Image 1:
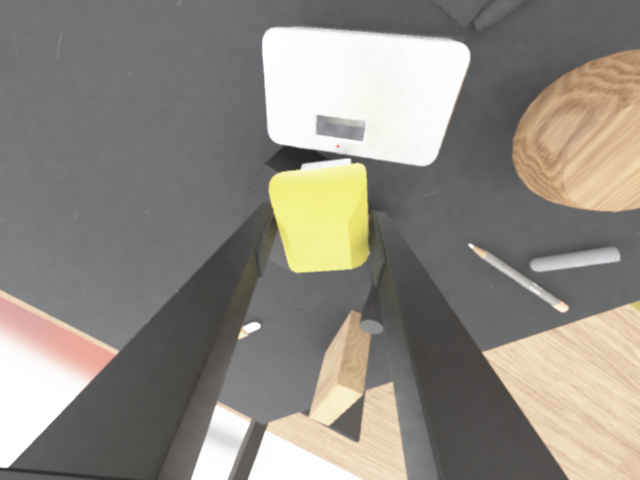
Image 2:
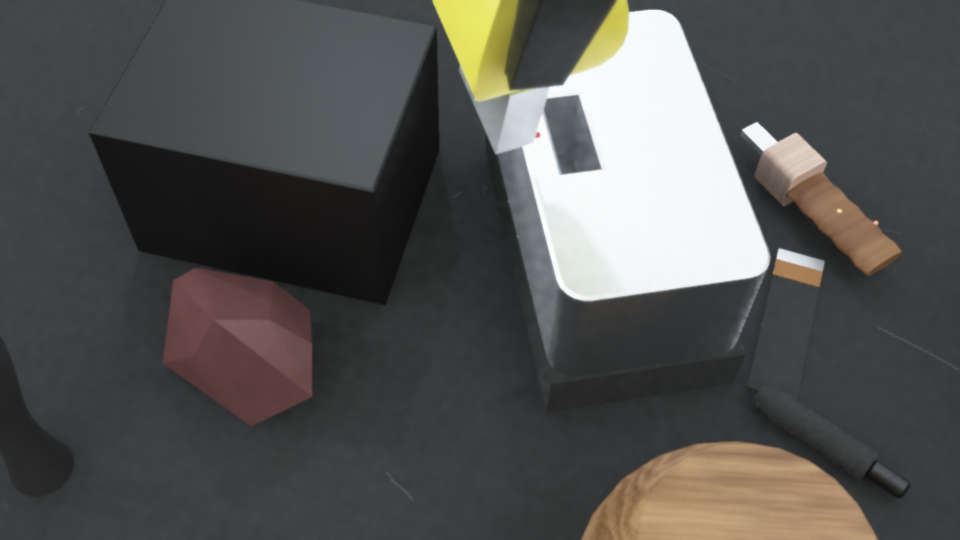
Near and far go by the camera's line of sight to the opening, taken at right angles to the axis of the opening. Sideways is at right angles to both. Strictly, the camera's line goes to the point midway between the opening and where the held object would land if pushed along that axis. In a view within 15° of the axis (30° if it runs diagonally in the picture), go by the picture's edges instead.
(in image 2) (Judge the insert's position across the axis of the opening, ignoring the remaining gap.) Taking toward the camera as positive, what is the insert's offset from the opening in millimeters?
2.2 mm

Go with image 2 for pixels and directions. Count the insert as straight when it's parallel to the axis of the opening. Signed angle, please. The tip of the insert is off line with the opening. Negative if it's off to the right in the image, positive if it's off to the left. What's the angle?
6.0°

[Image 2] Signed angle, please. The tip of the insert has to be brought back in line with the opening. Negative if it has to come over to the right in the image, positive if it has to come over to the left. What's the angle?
-6.0°

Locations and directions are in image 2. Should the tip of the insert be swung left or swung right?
It should be swung right.

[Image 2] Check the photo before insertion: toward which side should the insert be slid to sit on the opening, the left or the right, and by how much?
The right, 19.9 mm

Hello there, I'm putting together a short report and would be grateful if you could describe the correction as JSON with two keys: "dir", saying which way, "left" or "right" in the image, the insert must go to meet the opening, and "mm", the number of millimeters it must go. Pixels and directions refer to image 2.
{"dir": "right", "mm": 19.9}

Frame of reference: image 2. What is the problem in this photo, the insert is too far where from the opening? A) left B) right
A

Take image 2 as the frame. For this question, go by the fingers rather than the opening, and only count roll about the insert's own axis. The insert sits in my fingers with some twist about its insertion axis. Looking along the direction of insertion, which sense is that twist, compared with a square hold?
Counterclockwise

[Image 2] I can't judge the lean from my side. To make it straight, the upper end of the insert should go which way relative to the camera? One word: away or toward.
away

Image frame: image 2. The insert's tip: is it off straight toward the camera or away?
Away, by 10.3°.

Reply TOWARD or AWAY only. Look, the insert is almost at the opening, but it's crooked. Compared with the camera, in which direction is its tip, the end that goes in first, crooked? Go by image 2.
AWAY

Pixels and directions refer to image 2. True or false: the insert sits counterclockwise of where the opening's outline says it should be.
True.
